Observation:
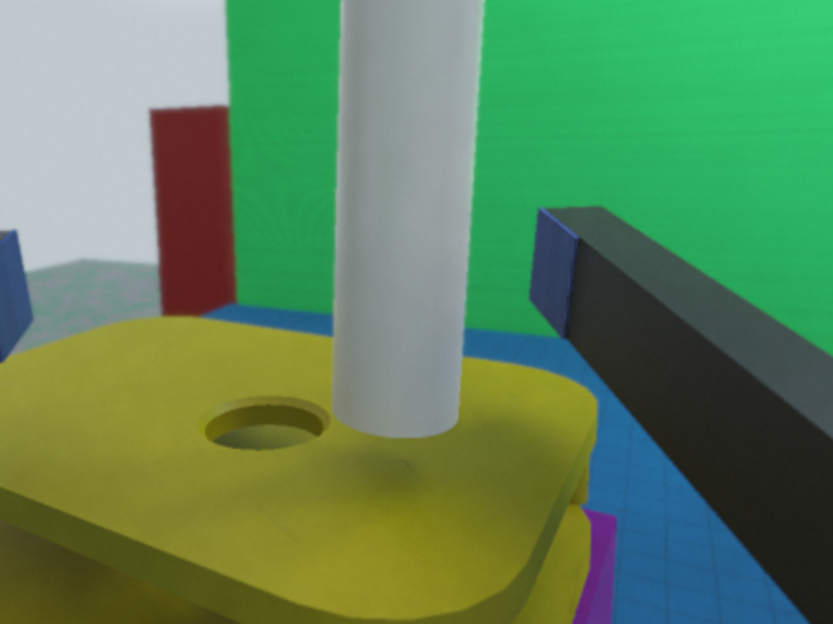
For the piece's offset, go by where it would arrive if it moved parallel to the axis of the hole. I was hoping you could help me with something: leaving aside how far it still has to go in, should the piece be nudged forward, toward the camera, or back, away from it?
back
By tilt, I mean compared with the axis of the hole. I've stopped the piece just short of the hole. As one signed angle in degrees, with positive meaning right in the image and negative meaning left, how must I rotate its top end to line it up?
-2°
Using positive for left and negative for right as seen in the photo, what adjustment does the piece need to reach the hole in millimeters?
+21.6 mm
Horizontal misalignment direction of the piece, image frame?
right
